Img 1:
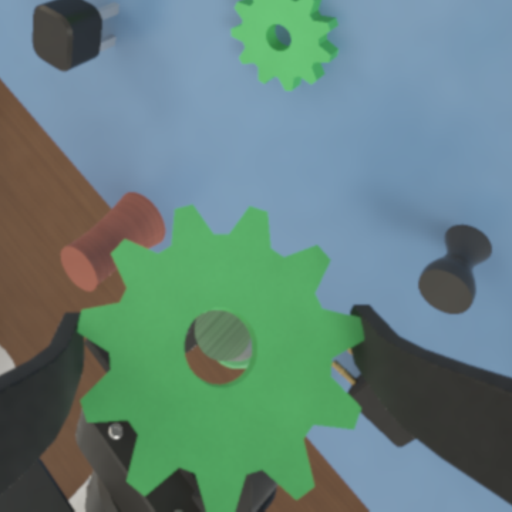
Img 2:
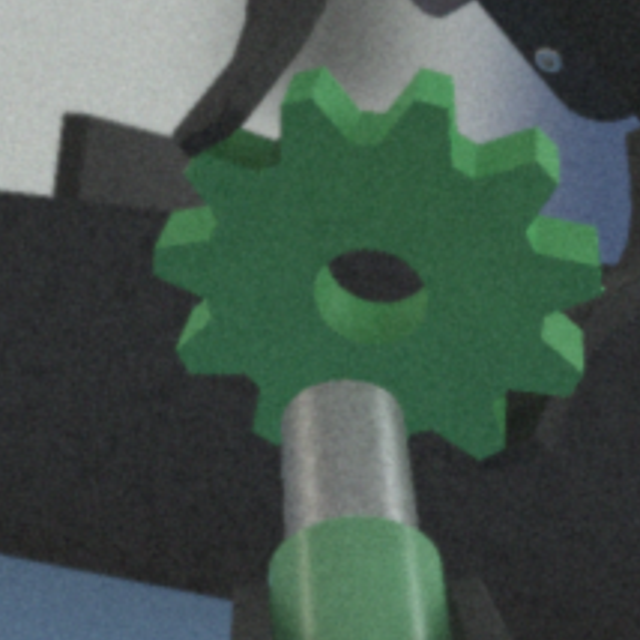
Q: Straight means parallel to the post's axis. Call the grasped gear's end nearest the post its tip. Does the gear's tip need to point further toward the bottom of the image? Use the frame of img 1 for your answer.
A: Yes
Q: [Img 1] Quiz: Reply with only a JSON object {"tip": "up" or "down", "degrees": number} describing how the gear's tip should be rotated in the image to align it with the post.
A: {"tip": "down", "degrees": 2}
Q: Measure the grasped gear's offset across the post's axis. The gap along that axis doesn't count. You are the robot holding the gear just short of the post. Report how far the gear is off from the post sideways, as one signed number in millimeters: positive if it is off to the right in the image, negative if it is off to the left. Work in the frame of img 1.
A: +3 mm
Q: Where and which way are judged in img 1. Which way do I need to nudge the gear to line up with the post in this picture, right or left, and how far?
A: Left, 3 mm
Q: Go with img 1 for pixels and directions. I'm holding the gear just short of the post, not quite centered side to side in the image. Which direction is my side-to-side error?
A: Rightward.
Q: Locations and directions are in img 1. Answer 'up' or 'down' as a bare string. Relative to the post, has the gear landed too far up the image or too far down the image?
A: down
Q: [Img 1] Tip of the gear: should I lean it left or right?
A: Right.
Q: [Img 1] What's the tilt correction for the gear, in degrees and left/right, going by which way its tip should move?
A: 15° right
